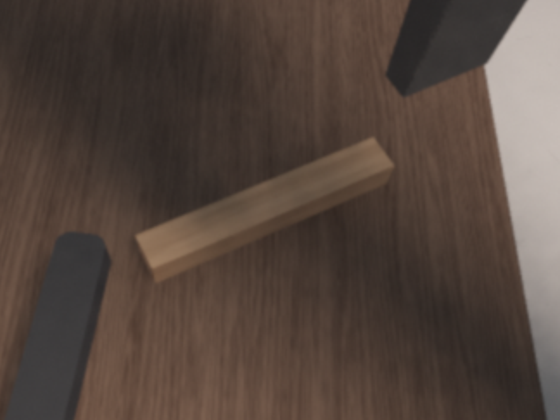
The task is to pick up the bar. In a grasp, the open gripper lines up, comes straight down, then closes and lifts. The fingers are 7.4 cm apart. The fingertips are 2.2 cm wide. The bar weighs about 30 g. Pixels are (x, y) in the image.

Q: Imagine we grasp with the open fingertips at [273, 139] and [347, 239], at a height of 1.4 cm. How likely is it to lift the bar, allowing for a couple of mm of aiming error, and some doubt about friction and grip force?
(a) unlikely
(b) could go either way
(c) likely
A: b
